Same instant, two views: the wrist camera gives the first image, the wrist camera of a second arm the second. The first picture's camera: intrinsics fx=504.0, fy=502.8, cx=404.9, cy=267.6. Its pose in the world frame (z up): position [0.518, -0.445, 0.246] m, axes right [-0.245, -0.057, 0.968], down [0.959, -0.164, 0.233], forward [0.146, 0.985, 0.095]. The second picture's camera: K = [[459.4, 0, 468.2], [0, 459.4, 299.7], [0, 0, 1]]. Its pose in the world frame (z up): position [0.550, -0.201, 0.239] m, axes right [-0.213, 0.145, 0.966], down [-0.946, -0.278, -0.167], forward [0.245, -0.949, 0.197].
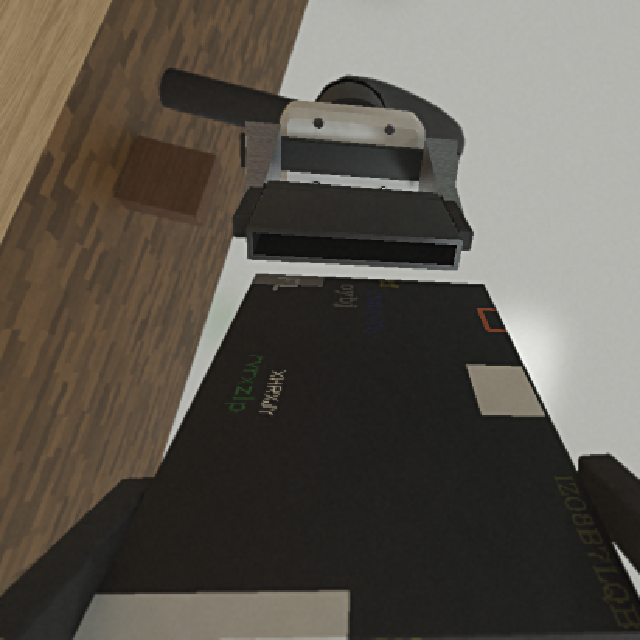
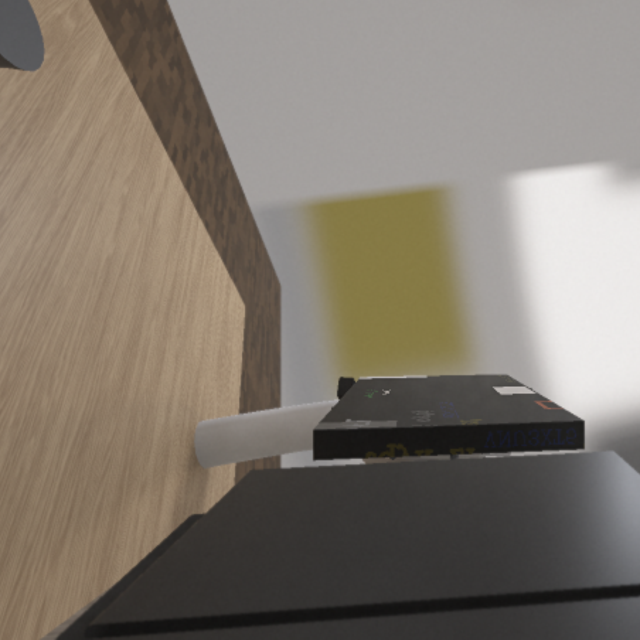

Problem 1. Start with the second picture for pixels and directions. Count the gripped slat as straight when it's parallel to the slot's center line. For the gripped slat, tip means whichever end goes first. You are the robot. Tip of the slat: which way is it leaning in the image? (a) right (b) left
a

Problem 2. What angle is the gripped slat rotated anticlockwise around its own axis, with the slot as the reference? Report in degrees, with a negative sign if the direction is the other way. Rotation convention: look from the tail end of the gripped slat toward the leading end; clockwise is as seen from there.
1.4

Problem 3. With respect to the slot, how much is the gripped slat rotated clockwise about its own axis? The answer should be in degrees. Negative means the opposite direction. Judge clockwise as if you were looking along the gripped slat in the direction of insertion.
-1.4

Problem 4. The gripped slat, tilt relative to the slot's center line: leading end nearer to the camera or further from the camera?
nearer

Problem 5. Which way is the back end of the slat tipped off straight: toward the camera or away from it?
The back end is tipped away from the camera.

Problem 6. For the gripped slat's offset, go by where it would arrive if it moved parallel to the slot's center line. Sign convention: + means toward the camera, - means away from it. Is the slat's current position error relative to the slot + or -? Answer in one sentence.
The error is +.

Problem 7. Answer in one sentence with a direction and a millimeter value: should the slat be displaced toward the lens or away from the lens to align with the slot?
It should be displaced 1.8 mm away from the lens.

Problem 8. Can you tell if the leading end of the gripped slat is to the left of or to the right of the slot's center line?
right

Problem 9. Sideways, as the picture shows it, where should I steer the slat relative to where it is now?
Further left

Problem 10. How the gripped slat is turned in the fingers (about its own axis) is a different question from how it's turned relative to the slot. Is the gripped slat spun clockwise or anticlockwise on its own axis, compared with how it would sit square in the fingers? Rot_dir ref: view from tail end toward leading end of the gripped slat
clockwise

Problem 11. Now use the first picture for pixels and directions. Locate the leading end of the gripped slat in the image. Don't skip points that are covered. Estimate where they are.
(371, 289)

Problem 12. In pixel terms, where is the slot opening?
(357, 249)

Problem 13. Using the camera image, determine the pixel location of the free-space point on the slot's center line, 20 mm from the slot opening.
(358, 280)

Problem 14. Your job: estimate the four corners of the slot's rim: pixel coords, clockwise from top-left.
(252, 232), (456, 245), (453, 265), (253, 254)

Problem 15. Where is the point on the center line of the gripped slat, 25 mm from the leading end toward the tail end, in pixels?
(372, 337)

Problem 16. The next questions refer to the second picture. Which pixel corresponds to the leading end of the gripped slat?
(453, 440)

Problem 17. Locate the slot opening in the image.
(438, 490)

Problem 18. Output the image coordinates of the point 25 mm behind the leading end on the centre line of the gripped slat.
(445, 416)

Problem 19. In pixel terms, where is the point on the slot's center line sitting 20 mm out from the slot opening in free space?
(437, 451)

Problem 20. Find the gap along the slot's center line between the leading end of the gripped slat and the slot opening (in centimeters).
2.14 cm

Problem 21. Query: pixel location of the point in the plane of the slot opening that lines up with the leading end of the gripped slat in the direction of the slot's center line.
(458, 477)

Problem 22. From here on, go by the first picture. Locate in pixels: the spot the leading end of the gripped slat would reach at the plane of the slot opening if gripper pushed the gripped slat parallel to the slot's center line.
(368, 256)

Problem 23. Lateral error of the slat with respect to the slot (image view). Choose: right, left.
Right

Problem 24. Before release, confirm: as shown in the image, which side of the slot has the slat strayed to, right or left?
Right

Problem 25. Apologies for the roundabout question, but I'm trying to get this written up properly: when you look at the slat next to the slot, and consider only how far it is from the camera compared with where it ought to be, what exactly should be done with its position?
Move it closer to the camera
